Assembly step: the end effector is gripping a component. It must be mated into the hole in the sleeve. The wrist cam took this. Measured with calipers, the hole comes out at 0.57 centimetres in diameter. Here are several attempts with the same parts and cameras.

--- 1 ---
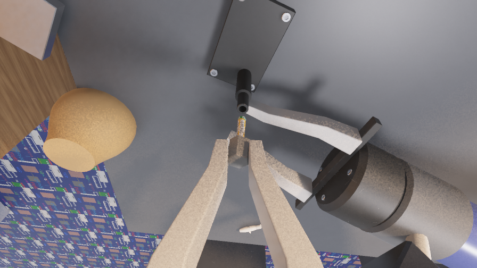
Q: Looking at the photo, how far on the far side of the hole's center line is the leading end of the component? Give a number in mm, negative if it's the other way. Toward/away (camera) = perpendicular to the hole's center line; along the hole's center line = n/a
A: -3

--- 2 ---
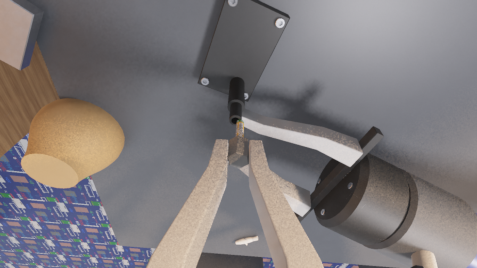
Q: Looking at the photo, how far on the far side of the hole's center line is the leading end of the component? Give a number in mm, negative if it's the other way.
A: 1

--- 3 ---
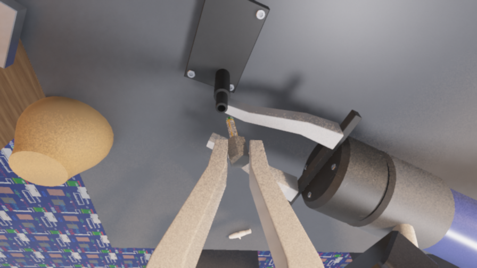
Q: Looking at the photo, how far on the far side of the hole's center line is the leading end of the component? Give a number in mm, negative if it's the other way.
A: 1

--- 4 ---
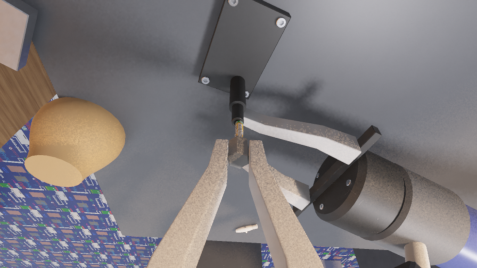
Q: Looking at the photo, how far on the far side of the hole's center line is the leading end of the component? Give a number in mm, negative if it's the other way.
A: -1

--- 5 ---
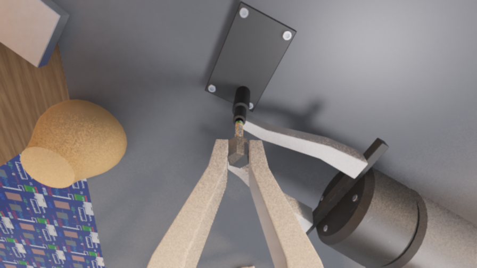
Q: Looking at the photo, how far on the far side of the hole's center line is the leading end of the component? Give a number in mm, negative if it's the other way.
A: 1

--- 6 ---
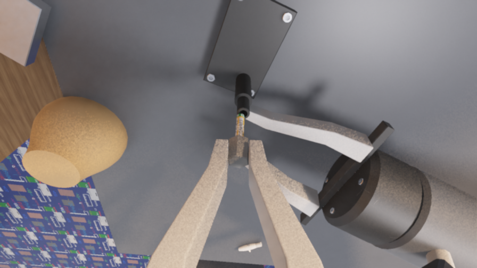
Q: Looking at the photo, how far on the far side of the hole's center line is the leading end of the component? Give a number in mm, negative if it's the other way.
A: 1
